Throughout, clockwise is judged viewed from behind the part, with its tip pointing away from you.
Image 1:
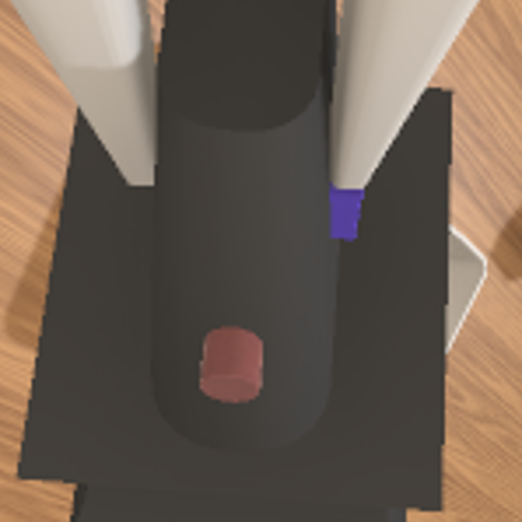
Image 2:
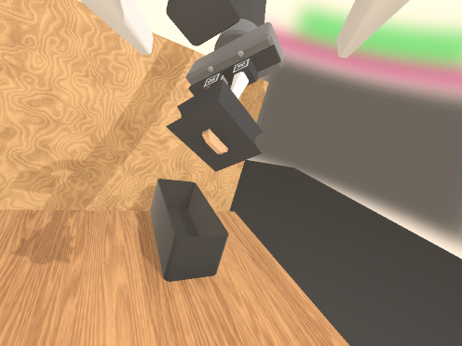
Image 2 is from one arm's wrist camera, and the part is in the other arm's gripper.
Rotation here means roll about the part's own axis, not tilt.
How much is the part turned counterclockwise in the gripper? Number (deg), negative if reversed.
-4.8
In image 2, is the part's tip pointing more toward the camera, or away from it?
Toward
